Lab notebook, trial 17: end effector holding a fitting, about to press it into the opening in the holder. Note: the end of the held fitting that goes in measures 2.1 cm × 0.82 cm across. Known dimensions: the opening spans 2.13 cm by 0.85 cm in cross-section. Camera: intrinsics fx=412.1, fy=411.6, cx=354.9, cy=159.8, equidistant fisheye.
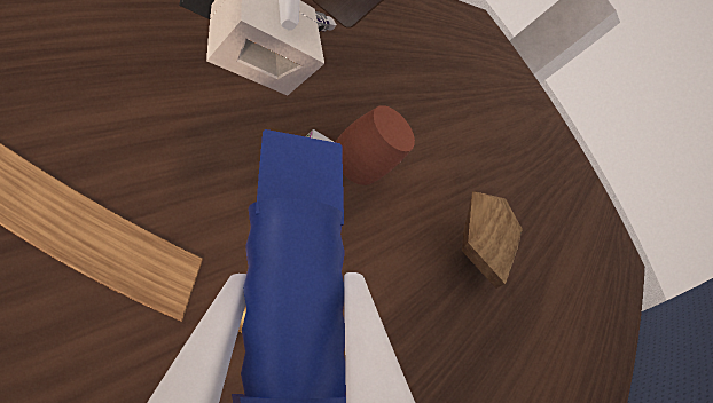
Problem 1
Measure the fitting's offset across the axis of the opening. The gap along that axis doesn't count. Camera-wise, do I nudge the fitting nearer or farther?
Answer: farther
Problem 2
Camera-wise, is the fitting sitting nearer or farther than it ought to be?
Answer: nearer
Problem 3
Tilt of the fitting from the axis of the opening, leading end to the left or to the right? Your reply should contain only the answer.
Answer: right
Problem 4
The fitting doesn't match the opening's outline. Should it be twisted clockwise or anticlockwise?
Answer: clockwise
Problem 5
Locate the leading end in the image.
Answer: [298, 144]
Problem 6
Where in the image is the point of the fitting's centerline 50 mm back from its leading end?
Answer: [295, 342]
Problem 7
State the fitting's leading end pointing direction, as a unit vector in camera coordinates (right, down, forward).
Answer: [-0.04, -0.87, 0.50]
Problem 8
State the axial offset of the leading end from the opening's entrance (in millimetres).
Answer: 35.4 mm
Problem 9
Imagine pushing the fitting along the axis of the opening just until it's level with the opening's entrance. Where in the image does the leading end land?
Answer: [288, 49]
